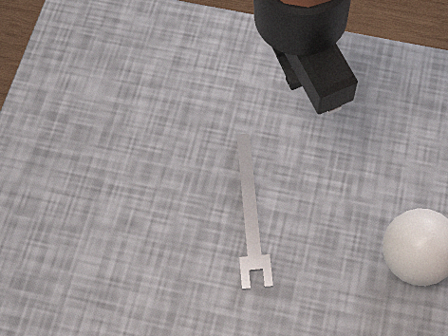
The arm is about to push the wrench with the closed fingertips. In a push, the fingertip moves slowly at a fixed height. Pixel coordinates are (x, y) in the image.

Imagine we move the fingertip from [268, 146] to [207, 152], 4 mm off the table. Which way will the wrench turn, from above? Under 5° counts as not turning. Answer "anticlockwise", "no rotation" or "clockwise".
anticlockwise
